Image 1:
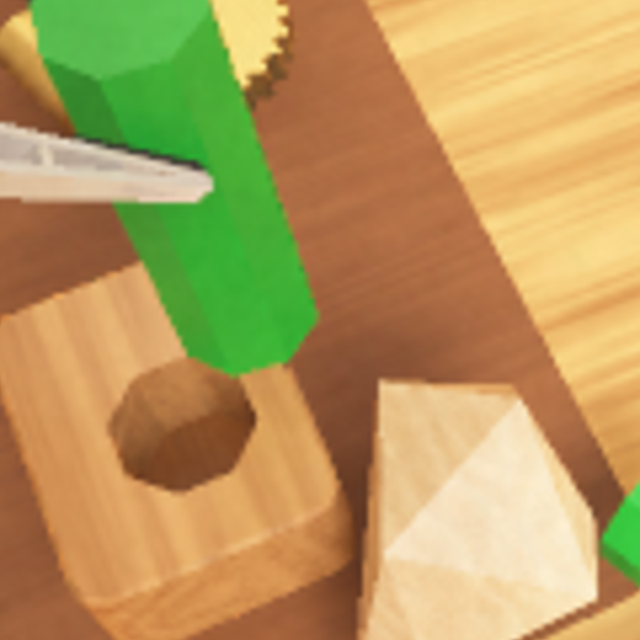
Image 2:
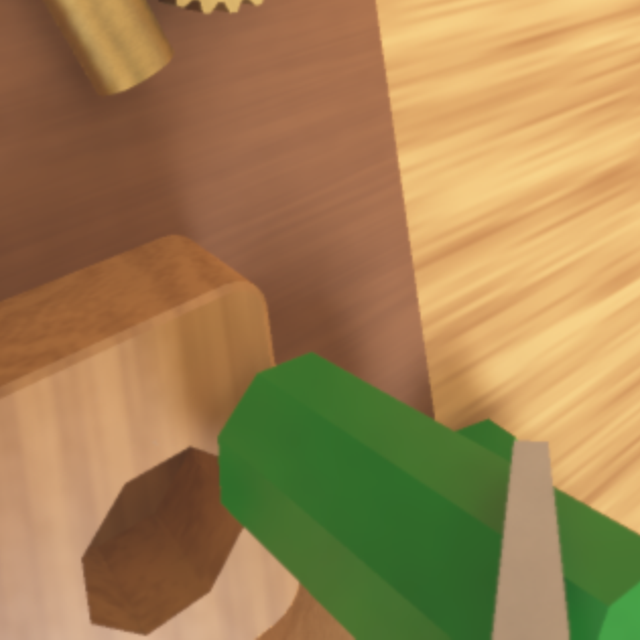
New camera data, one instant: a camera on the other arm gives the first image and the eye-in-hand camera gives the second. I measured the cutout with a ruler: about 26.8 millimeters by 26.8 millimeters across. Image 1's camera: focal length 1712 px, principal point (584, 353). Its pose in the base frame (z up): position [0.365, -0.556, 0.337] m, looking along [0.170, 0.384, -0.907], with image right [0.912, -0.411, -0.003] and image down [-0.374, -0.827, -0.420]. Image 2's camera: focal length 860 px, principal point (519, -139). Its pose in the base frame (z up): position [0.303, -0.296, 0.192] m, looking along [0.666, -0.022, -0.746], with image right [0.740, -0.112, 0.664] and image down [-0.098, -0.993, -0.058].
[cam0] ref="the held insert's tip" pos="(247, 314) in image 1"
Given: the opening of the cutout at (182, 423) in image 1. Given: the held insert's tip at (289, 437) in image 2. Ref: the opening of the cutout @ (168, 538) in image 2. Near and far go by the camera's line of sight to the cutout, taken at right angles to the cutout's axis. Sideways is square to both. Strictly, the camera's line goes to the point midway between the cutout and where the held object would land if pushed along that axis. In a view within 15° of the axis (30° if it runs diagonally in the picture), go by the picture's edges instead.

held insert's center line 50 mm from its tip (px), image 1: (181, 155)
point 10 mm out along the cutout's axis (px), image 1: (171, 403)
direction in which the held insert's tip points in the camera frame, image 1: [0.05, 0.51, 0.86]
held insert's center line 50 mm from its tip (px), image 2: (453, 560)
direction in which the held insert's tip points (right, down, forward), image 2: [-0.64, 0.17, 0.75]
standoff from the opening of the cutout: 9.8 mm
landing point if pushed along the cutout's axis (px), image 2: (265, 414)
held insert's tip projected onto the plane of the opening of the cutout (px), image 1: (256, 336)

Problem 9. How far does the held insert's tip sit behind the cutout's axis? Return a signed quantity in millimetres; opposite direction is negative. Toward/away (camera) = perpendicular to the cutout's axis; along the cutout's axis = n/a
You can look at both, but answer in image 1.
10.4

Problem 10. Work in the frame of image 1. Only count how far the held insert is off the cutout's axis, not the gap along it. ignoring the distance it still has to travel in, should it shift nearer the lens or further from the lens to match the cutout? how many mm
nearer the lens, 10.4 mm

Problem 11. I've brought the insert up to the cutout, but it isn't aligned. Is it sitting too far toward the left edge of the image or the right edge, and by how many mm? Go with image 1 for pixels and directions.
The right edge, 20.0 mm

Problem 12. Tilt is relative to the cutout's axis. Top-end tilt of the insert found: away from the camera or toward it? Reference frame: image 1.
The top end is tilted 6° away from the camera.

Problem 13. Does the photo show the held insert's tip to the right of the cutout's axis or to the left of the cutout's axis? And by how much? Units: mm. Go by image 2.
right, 22.4 mm

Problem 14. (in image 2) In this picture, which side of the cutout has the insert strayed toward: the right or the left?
It has strayed toward the right.

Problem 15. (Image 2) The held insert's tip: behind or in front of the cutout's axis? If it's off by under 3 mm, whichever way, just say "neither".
neither
